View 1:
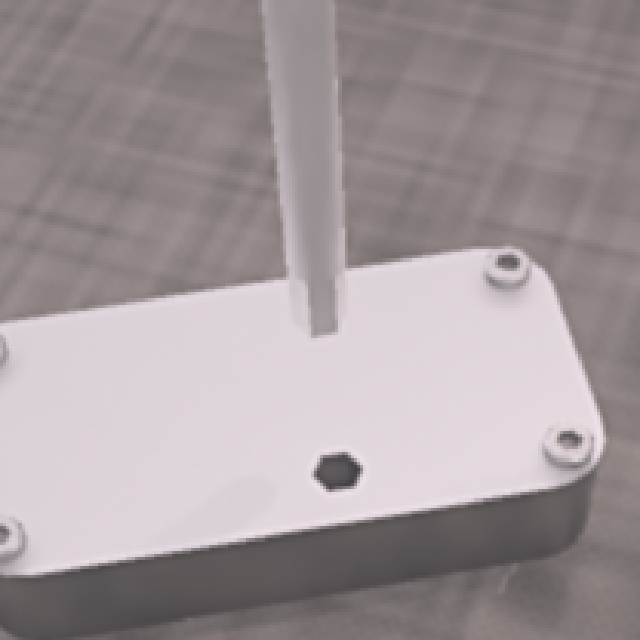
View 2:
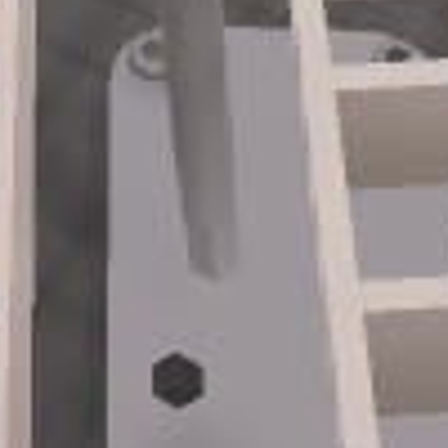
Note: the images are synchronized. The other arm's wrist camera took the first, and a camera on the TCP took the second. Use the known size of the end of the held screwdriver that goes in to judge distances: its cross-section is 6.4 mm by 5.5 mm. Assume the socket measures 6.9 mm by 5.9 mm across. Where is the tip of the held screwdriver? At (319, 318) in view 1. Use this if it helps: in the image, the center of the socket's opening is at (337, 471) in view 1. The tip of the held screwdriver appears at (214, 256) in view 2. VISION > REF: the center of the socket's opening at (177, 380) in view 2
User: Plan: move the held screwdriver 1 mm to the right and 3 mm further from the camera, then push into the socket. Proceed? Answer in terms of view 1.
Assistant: Not yet. That move goes the wrong way. Tilt the held screwdriver's upper end 6° further from the camera, pivoting on its bottom. Shift the held screwdriver 1 mm to the right and 3 mm nearer to the camera. Then slide it straight in.
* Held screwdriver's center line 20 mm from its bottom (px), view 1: (311, 193)
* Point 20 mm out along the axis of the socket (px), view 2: (184, 284)
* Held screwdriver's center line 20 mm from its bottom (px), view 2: (203, 144)
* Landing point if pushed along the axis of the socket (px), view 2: (205, 374)
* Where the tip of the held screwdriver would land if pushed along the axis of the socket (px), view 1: (327, 453)
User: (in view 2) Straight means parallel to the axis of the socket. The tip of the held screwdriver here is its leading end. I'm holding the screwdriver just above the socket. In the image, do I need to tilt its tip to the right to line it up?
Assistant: No
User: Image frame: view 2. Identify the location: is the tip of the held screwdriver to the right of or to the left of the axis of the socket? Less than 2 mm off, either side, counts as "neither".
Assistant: Right
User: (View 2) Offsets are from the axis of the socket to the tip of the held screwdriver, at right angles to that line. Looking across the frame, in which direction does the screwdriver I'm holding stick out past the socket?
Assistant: To the right.
